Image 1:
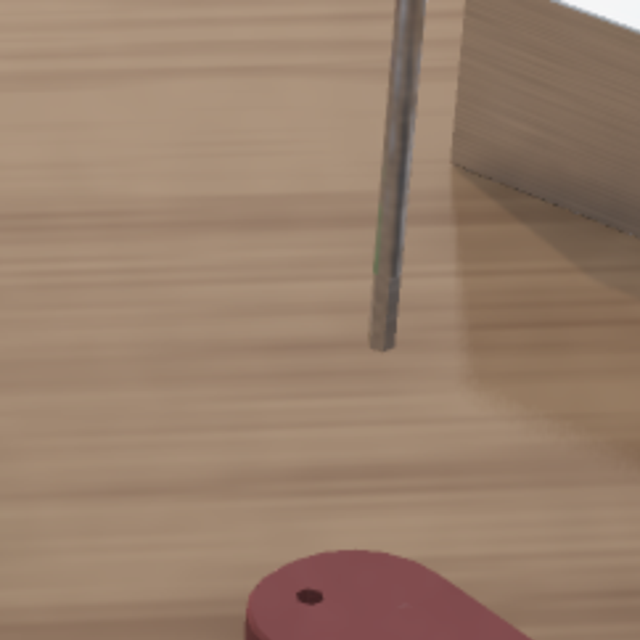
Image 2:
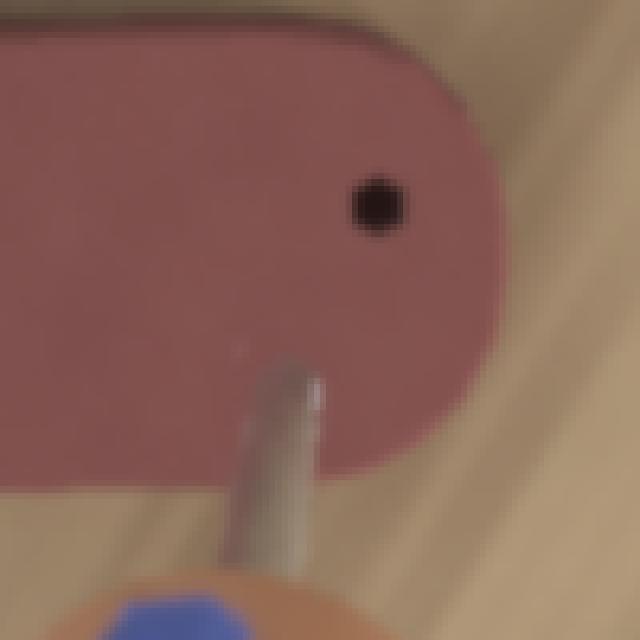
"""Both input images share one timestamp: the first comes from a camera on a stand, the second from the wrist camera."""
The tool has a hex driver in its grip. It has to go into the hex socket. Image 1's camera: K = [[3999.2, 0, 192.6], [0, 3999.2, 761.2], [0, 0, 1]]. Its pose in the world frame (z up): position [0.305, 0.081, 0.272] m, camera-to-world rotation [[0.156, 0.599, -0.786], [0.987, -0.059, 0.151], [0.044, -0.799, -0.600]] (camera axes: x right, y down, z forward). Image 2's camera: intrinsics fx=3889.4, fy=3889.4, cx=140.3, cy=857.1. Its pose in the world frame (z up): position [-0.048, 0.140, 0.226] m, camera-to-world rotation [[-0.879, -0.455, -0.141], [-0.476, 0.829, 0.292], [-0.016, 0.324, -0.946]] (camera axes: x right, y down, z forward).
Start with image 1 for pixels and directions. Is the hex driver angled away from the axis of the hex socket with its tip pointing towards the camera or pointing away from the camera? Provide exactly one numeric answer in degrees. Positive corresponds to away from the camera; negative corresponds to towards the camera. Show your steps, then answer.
Tip at (380, 345)
30 mm back along its center line: (401, 112)
If it were straight, that would be at (401, 103)
The difference has a component of 7.9 px towards the camera
At about 4.37 px/mm, that's 7.9 / 4.37 = 1.8 mm
Its back end leans asin(1.8 / 30) = 3° that way, so its tip points away from the camera
So: 3
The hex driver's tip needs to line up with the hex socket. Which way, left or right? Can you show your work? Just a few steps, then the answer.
Tip at (380, 345), hex socket at (309, 596)
Gap along the axis ≈ 36.4 mm
Pushed straight in, it lands at (358, 613)
Its miss has a component of 49.9 px right
Scale that way ≈ 8.54 px/mm
Offset = 49.9 / 8.54 = 5.8 mm
So: Left
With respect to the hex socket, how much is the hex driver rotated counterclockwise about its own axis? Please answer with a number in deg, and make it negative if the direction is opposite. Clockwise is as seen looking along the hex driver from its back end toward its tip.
-1
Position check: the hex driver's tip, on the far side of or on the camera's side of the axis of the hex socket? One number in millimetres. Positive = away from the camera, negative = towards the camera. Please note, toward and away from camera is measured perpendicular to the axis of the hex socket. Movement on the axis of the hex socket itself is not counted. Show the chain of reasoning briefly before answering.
Tip at (380, 345), hex socket at (309, 596)
Gap along the axis ≈ 36.4 mm
Pushed straight in, it lands at (358, 613)
Its miss has a component of 12.7 px towards the camera
Scale that way ≈ 4.84 px/mm
Offset = 12.7 / 4.84 = 2.6 mm
So: -2.6
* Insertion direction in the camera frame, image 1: [-0.04, 0.80, 0.60]
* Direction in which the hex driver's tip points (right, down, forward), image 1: [-0.04, 0.76, 0.65]
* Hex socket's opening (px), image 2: (378, 206)
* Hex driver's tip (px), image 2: (286, 387)
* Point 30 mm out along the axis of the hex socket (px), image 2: (404, 308)
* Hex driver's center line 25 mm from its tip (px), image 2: (270, 490)
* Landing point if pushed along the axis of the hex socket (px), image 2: (273, 253)
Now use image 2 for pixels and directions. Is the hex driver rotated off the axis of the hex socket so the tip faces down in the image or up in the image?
Down
